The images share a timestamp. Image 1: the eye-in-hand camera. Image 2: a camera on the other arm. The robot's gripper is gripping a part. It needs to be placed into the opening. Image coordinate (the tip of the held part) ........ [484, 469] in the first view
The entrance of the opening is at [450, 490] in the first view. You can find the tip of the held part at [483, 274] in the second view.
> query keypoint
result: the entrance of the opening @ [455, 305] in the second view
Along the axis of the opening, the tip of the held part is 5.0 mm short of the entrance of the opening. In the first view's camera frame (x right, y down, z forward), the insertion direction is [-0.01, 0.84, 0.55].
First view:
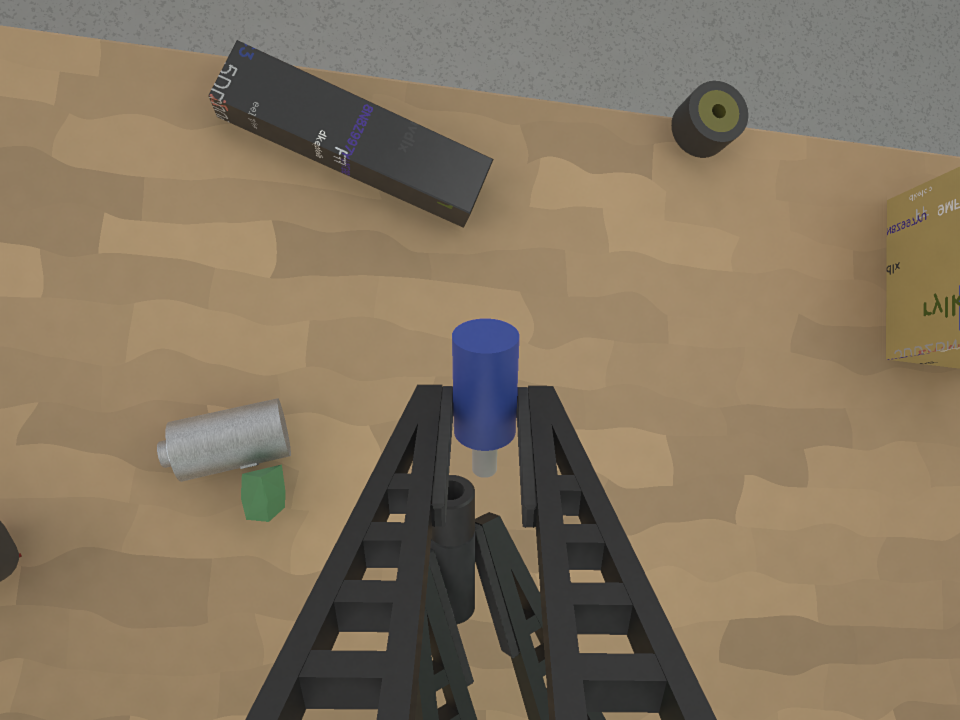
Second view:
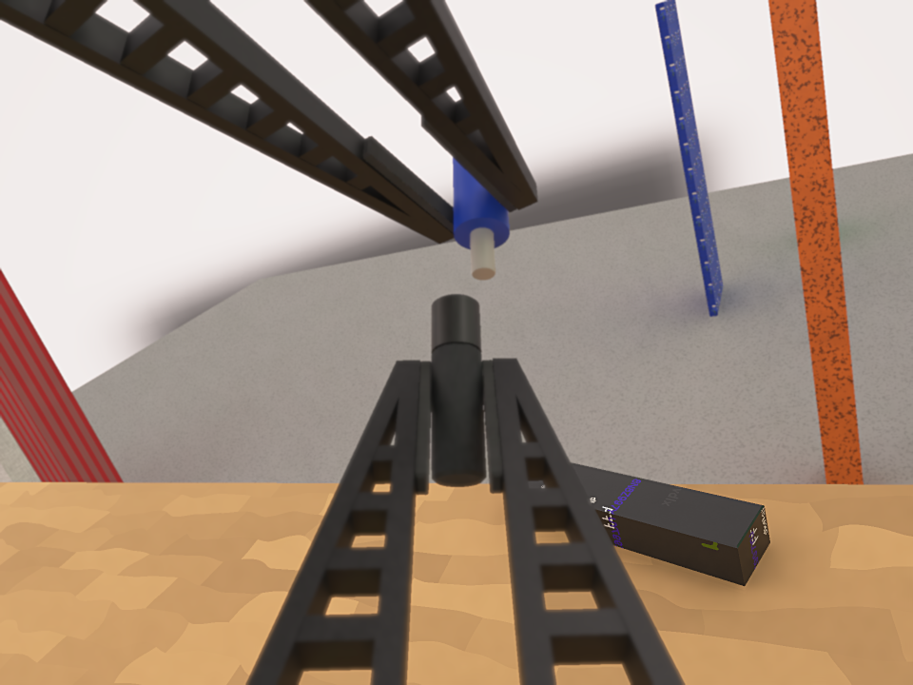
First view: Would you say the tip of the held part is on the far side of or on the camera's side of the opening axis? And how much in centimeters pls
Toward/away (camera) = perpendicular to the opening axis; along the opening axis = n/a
0.0 cm
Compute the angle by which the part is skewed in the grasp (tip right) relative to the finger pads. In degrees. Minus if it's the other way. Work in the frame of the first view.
0
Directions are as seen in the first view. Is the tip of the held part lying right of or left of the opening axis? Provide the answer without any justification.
right
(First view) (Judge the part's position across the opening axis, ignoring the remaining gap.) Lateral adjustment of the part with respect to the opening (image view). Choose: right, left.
Left
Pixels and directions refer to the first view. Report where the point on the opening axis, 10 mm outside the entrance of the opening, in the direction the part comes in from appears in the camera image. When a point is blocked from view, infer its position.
[449, 450]
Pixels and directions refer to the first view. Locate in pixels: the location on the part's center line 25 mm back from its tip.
[485, 360]
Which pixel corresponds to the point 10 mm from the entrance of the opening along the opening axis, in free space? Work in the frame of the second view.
[454, 263]
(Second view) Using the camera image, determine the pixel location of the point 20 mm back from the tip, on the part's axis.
[480, 194]
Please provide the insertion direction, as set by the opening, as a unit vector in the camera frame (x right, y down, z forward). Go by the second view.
[0.02, 0.89, -0.45]
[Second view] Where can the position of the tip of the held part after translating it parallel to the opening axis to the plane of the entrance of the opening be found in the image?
[484, 296]
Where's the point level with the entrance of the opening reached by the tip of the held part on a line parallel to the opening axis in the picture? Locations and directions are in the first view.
[484, 489]
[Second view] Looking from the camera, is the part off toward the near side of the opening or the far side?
Near side
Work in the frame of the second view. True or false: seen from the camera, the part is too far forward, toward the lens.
True
